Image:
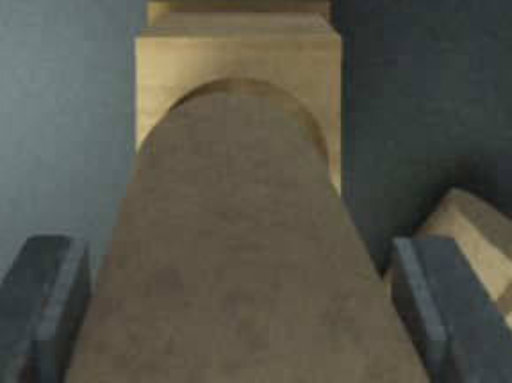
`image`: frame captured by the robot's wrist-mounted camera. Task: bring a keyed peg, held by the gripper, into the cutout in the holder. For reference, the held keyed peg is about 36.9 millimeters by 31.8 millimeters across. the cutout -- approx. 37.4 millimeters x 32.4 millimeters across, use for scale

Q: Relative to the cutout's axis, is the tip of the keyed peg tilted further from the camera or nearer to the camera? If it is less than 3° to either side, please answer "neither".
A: neither
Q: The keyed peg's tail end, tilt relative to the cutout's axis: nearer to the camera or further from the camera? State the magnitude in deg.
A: 0°
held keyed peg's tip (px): (227, 188)
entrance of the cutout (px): (238, 167)
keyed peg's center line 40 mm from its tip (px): (238, 327)
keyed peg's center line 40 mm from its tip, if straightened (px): (220, 325)
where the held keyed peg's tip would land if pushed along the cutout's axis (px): (228, 166)
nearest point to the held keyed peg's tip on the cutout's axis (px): (238, 188)
